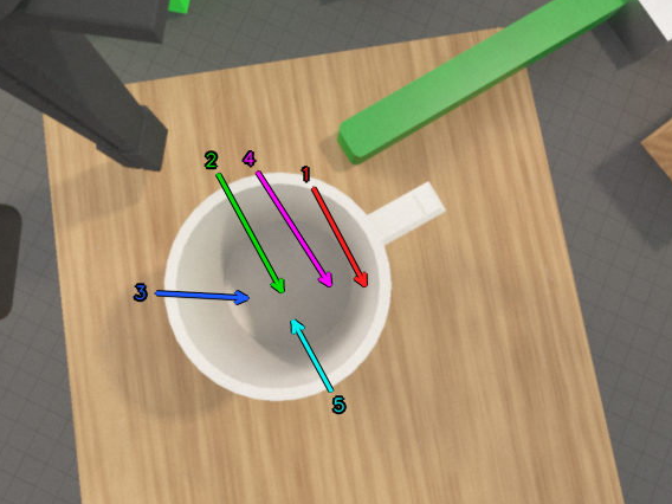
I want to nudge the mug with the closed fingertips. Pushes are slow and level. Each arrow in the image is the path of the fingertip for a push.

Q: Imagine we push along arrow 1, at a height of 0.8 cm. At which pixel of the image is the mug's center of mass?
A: (298, 275)

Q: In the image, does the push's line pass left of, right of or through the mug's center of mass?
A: Right of it

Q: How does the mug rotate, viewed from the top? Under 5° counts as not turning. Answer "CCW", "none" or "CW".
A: CW
